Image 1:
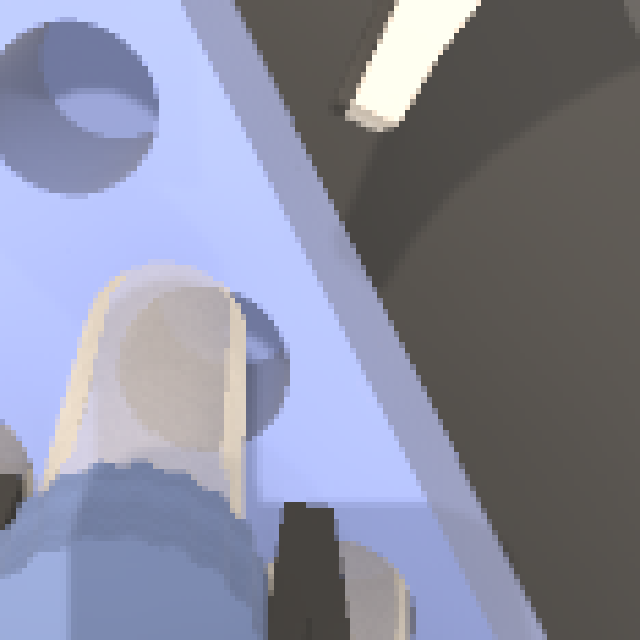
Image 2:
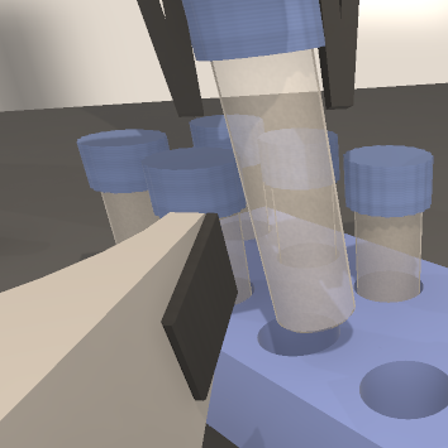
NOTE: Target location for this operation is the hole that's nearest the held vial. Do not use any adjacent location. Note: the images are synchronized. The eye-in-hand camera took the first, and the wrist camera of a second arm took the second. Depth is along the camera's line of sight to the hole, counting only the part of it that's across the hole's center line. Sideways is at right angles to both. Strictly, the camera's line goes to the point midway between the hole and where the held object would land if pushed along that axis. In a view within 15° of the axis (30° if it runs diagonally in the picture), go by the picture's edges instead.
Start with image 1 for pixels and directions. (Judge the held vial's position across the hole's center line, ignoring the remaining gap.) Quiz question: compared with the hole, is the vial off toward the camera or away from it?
Toward it

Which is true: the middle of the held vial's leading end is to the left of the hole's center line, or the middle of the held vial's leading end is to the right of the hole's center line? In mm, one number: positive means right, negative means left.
-5.7

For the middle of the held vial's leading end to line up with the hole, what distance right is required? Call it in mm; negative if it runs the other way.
5.7

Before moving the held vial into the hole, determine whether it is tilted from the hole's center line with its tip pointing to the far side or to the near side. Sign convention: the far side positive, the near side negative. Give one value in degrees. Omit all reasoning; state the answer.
0

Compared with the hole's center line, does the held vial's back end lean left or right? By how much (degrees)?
right, 6 degrees

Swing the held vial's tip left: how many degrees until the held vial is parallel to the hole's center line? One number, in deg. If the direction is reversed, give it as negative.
-6

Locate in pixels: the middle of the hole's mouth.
[203, 369]

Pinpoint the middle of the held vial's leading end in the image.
[165, 337]

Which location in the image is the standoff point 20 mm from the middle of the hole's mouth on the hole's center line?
[179, 433]

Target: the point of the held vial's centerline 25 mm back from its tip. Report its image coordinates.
[152, 430]

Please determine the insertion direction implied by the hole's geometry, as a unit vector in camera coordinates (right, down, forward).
[0.08, -0.20, 0.98]

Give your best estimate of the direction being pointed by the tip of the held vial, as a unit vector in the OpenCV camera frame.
[-0.02, -0.24, 0.97]

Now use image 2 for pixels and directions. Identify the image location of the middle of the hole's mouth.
[299, 333]

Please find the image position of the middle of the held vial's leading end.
[316, 314]

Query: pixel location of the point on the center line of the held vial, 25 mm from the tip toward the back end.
[296, 215]

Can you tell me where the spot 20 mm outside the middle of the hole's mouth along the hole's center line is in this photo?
[291, 262]

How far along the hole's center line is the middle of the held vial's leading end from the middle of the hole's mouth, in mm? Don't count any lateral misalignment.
8.6 mm

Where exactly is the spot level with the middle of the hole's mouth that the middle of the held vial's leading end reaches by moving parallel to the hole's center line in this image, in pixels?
[319, 344]

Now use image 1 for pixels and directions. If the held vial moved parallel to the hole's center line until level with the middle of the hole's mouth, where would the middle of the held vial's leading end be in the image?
[176, 313]

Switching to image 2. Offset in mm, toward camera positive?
6.1 mm

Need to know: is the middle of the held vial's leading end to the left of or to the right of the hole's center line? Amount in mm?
right, 4.8 mm

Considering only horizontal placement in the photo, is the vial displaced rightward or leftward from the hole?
It's displaced rightward.
